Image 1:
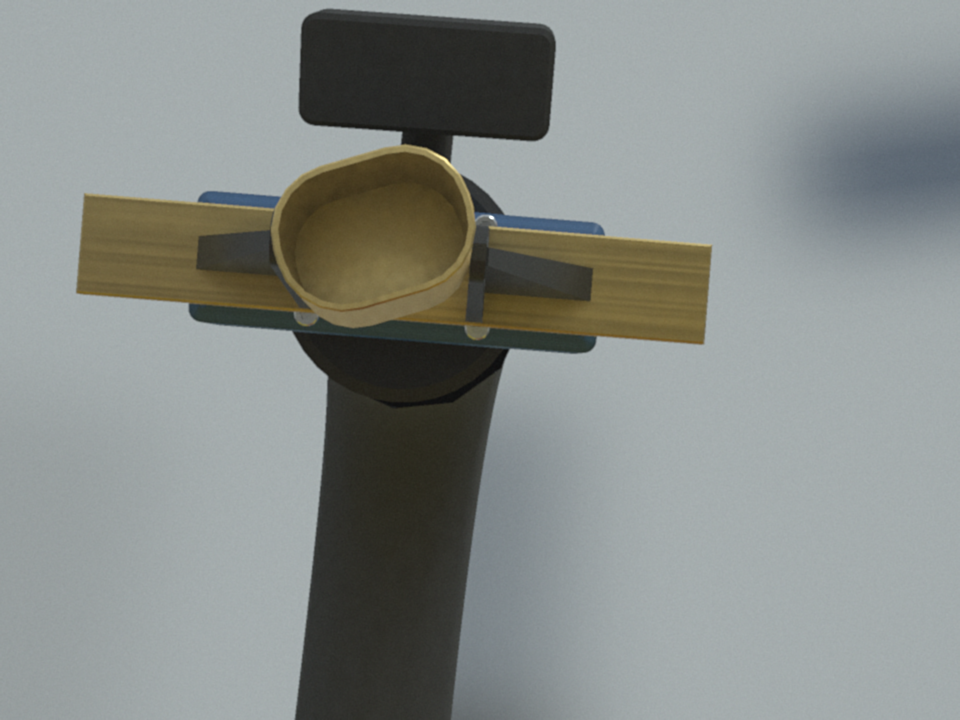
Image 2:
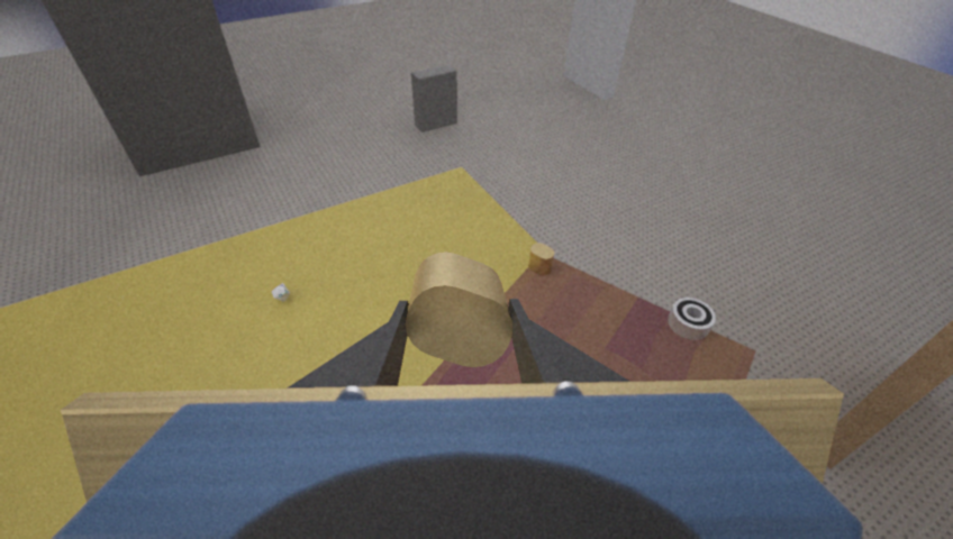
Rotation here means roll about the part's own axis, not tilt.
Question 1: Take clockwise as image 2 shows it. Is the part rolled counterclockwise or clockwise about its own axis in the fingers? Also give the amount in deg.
Clockwise, 21°

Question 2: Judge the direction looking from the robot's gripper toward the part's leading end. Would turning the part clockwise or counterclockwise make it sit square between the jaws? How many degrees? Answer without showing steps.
Counterclockwise, 21°
